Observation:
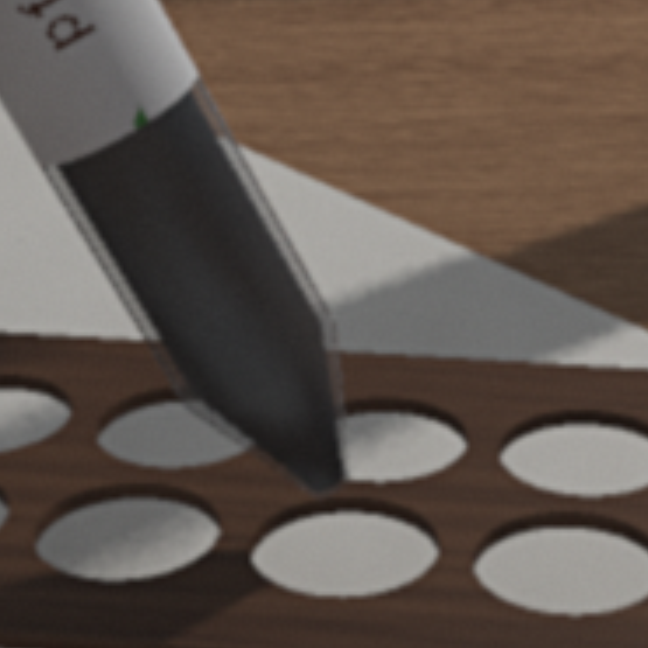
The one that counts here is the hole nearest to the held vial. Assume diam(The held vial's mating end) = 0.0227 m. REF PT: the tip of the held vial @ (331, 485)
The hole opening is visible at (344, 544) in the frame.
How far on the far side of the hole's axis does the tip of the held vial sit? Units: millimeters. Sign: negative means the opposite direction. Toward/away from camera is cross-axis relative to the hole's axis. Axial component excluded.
2.0

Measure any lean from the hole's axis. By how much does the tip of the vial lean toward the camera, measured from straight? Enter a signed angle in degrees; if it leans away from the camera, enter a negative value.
3°

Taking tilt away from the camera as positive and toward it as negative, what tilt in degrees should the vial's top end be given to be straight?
-3°

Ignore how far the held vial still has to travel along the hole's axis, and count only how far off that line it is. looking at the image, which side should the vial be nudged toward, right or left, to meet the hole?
right

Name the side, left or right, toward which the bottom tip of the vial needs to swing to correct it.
left

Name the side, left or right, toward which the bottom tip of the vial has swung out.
right
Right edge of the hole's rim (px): (439, 541)
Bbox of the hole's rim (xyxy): [250, 496, 439, 596]
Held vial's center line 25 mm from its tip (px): (243, 333)
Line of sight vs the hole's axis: 58°
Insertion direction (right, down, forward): [0.02, 0.87, 0.50]
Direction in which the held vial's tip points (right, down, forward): [0.45, 0.79, 0.41]
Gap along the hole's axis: 8.2 mm
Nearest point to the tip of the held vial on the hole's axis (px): (342, 492)
